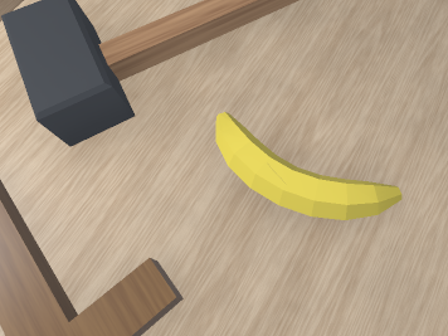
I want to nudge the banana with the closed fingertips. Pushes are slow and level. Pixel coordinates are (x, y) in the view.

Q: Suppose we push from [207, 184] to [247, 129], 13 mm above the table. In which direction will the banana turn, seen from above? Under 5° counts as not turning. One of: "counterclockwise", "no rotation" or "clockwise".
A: clockwise
